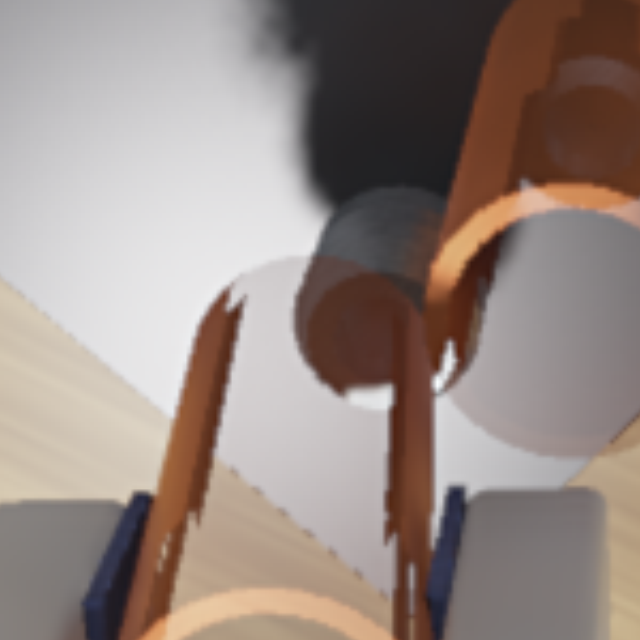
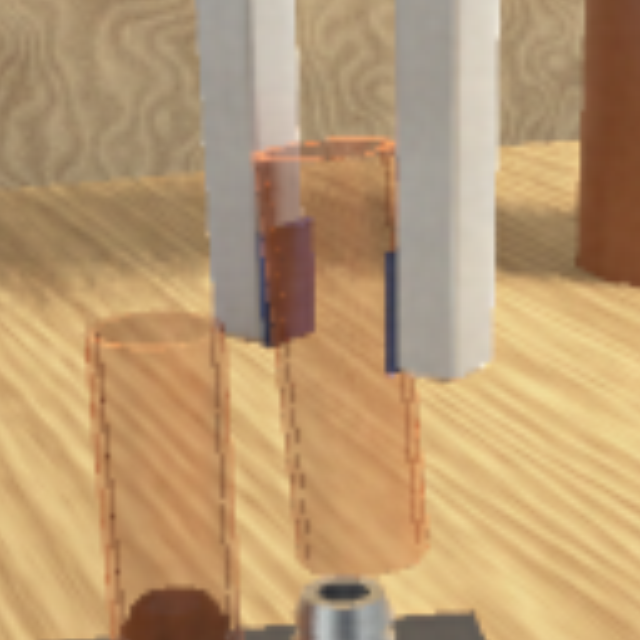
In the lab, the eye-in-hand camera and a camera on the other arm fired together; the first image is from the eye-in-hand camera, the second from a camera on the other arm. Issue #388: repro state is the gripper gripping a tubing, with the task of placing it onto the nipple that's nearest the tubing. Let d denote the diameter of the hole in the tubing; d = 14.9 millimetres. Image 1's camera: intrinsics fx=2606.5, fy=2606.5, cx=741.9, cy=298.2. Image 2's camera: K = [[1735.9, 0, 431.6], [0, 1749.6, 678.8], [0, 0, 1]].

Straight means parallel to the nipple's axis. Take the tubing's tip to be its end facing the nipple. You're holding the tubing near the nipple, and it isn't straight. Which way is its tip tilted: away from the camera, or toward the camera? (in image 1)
away
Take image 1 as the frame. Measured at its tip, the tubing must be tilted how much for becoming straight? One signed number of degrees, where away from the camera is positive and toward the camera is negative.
-2.2°
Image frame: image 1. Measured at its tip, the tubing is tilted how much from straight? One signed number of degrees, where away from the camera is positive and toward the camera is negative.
+2.2°
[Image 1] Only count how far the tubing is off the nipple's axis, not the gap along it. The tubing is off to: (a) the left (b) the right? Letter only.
a
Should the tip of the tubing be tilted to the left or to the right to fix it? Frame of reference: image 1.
The tip should be tilted to the right.
